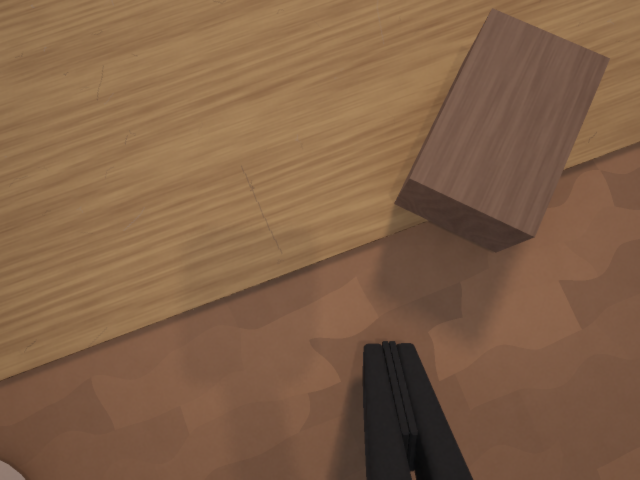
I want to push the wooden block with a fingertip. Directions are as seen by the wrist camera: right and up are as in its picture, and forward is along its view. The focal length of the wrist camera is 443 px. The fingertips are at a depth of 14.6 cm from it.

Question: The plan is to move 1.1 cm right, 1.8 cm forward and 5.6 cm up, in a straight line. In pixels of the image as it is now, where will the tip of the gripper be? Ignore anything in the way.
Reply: [408, 192]

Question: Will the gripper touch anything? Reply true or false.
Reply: true

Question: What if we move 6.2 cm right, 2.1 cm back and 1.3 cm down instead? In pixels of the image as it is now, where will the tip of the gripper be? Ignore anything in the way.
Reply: [617, 425]
